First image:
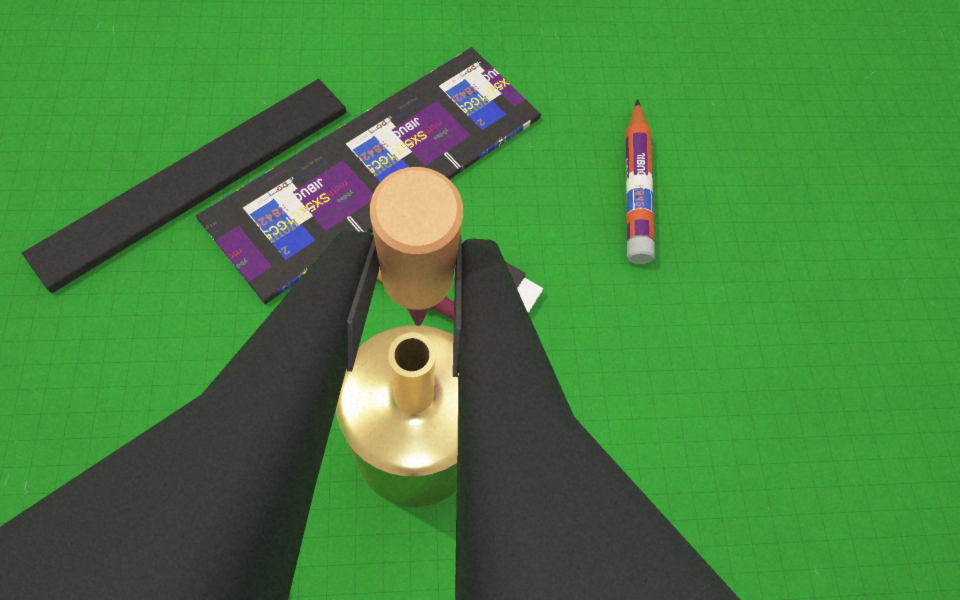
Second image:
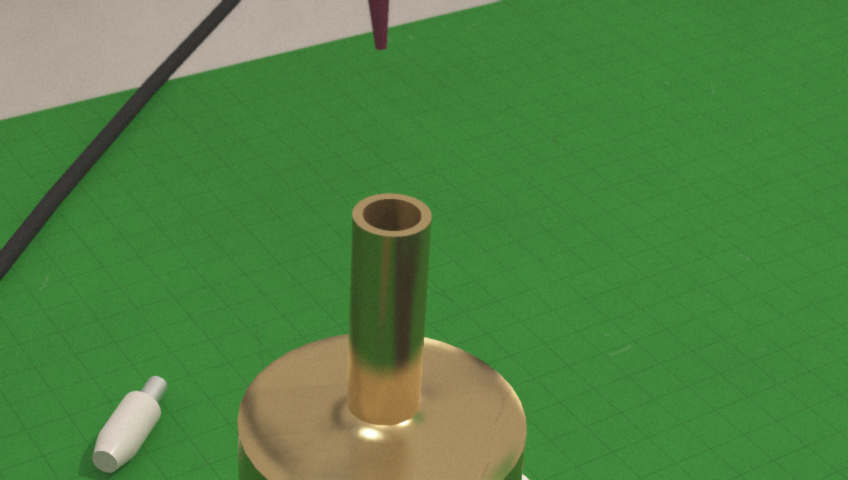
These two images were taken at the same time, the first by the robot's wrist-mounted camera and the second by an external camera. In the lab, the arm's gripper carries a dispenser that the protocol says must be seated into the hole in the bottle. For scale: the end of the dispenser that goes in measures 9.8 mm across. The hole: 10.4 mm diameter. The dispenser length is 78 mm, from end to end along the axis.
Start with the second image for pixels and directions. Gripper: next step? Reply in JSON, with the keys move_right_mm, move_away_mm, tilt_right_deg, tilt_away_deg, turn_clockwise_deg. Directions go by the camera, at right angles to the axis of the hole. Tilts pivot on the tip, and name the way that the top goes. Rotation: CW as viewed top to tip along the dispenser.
{"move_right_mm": 3.1, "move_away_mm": -1.0, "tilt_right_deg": 5, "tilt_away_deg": -8, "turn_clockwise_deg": 0}
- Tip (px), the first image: (418, 322)
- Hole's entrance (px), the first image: (412, 354)
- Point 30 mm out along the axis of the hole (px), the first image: (410, 316)
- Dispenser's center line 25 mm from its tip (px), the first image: (418, 297)
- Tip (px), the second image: (381, 47)
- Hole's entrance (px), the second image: (392, 214)
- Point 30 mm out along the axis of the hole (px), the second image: (399, 63)
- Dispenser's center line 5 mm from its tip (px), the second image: (379, 19)
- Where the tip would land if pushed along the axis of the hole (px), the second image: (374, 210)
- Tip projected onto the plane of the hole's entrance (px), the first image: (419, 362)
